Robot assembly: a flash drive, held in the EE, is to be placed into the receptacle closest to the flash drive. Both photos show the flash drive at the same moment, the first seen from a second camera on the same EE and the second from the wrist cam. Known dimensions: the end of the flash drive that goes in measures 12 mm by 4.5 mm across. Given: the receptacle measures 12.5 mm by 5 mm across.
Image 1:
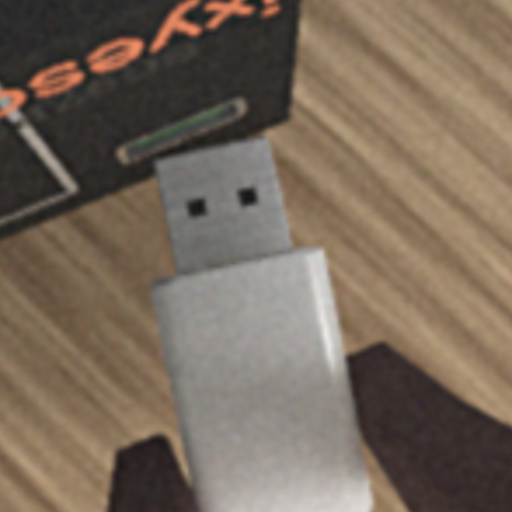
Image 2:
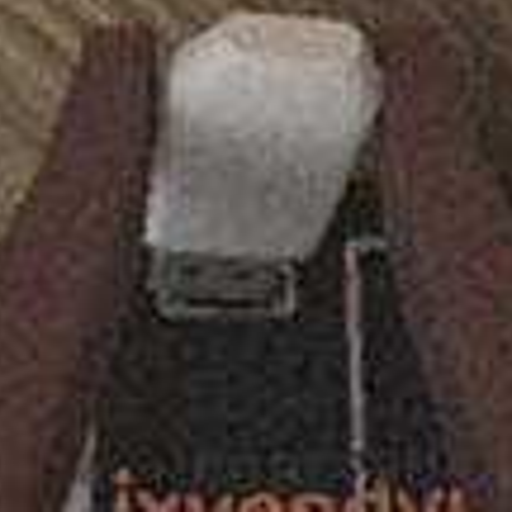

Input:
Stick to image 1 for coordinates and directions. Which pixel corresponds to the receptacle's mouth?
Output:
(182, 131)
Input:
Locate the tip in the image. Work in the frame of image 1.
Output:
(210, 148)
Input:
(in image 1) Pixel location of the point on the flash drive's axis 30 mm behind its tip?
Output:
(269, 431)
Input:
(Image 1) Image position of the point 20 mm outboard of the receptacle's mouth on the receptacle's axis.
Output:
(257, 308)
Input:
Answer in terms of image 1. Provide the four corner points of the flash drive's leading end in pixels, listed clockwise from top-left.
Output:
(152, 159), (268, 134), (265, 138), (154, 162)
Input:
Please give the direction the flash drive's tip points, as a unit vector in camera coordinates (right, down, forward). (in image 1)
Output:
[-0.21, -0.98, 0.04]
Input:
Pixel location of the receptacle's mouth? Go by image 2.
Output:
(227, 289)
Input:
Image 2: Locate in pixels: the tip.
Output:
(208, 280)
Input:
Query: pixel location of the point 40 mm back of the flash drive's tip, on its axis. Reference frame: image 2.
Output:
(280, 75)
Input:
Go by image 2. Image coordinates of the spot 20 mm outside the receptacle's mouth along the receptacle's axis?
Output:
(223, 231)
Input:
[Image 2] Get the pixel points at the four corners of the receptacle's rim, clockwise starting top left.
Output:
(168, 267), (287, 269), (287, 309), (166, 308)
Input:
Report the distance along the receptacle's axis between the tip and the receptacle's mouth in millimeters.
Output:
2.9 mm
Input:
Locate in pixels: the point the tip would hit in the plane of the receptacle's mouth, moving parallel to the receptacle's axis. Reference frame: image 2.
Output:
(208, 288)
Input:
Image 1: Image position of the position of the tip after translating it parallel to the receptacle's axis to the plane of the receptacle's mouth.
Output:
(199, 124)
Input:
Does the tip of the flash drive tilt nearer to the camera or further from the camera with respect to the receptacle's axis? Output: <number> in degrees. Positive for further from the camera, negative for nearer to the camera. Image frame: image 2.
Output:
-10
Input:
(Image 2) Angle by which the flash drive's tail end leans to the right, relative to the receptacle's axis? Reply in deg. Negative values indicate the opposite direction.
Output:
11
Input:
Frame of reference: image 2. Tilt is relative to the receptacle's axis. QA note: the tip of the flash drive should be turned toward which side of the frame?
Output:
Right
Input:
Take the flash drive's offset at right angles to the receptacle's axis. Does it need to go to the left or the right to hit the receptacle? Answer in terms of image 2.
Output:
right
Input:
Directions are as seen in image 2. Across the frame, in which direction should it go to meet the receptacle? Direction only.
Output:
right
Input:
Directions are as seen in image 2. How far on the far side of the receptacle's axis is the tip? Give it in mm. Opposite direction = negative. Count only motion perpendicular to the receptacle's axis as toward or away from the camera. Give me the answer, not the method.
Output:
0.3
